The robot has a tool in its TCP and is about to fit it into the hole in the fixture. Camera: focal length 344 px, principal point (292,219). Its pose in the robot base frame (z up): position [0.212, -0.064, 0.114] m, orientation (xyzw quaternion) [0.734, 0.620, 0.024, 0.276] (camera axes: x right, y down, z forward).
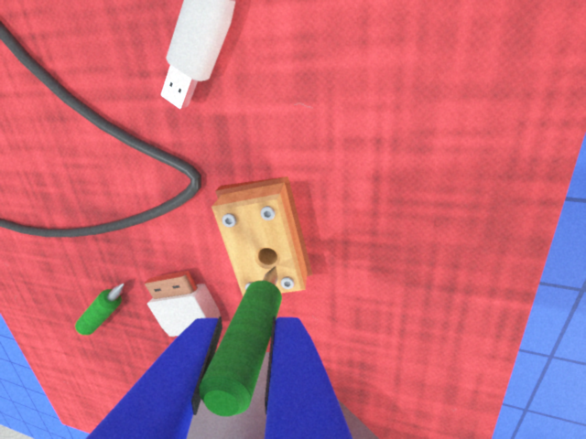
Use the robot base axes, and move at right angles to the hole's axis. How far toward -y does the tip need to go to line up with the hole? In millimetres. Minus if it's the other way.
2.4

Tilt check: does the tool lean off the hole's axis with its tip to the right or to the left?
right

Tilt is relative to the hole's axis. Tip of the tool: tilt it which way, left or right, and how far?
4° to the left

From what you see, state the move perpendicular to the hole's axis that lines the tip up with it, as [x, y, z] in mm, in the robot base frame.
[-3.4, -2.4, 0.5]

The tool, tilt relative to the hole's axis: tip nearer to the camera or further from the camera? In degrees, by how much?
0°

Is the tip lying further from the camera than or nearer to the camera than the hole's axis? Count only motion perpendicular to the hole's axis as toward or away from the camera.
further

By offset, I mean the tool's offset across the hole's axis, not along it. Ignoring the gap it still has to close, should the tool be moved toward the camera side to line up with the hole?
Yes

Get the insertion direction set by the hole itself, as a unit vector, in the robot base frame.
[0.00, -0.22, -0.98]

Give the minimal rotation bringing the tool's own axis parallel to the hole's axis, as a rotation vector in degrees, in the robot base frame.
[-3, 2, 0]

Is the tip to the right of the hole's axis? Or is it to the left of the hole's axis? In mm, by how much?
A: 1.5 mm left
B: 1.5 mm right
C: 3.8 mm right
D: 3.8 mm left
C

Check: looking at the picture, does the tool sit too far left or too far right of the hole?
Too far right

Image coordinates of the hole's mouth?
(267,258)

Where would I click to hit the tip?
(275,266)

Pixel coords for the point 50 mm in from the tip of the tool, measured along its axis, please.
(232,375)

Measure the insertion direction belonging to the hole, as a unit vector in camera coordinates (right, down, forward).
[0.10, -0.41, 0.91]

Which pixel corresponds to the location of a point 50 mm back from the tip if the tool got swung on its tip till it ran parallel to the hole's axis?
(244,380)

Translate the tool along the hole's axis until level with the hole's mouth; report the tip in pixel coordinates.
(275,264)
